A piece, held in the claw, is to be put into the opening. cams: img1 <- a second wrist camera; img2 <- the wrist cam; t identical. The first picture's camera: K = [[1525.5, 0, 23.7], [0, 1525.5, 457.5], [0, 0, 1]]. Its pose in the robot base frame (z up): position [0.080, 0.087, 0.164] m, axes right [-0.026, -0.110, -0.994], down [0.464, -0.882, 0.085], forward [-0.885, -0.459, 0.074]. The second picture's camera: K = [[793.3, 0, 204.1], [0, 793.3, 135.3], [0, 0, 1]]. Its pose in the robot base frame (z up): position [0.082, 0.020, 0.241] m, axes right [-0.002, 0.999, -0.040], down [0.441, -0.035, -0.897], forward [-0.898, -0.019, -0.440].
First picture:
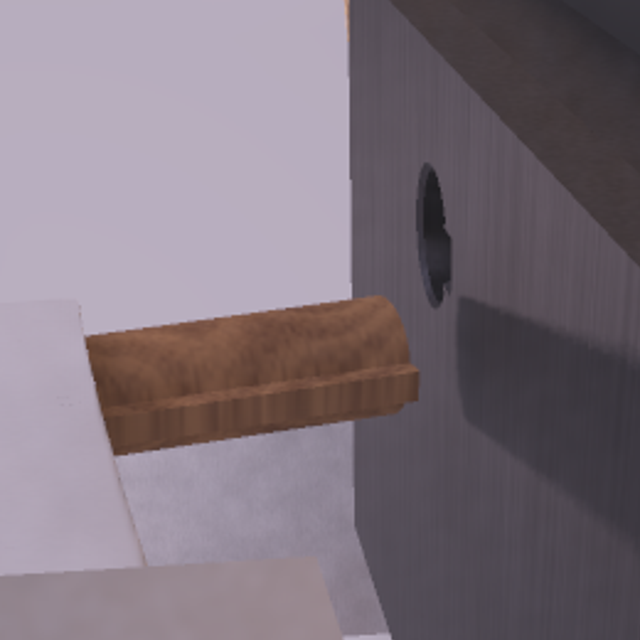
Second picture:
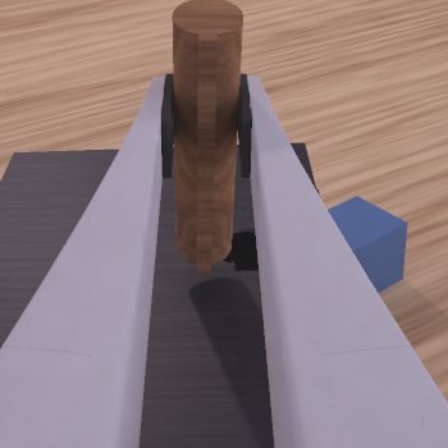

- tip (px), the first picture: x=384, y=355
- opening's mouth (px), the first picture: x=431, y=236
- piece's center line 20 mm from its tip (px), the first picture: x=209, y=380
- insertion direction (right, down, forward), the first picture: [0.99, -0.09, -0.07]
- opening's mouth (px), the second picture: x=245, y=246
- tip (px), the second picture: x=203, y=243
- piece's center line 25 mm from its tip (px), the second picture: x=205, y=164
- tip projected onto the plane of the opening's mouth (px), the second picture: x=204, y=267
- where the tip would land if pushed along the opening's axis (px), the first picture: x=445, y=349

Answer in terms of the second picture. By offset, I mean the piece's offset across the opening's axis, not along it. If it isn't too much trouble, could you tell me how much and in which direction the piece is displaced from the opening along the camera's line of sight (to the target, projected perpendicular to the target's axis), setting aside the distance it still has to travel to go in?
8.3 mm toward the camera

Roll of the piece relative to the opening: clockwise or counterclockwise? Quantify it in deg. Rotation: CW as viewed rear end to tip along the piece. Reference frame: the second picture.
0 deg

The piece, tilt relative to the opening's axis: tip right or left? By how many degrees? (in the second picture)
3 deg left

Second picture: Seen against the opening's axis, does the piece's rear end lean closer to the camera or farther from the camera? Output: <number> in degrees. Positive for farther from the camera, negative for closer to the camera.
-14

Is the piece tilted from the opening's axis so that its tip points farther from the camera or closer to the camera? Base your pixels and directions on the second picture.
farther
